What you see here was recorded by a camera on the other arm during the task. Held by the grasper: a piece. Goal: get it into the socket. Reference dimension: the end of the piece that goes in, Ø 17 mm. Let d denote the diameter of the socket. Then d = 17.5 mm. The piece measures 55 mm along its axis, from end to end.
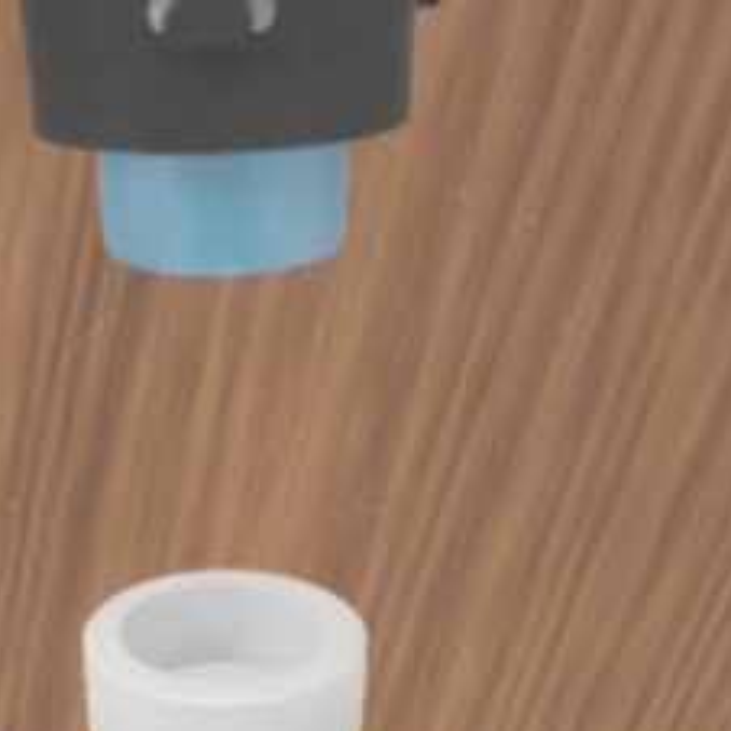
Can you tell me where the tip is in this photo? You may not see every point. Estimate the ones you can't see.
(224, 245)
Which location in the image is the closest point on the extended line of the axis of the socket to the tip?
(226, 253)
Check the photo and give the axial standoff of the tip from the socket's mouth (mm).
29 mm
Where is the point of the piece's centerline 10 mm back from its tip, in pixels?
(220, 86)
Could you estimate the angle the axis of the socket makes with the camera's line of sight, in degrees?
63°
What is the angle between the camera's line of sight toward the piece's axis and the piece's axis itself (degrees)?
77°
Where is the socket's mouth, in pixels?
(225, 628)
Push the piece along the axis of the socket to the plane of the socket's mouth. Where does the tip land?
(223, 613)
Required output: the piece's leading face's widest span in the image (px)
228 px
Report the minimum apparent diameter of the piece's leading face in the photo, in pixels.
55 px
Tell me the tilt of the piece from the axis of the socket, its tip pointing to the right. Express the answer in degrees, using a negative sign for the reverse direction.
2
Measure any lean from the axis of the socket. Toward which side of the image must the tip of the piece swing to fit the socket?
Left
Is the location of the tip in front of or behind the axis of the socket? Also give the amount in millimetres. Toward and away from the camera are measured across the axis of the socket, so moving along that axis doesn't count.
Behind, 3 mm
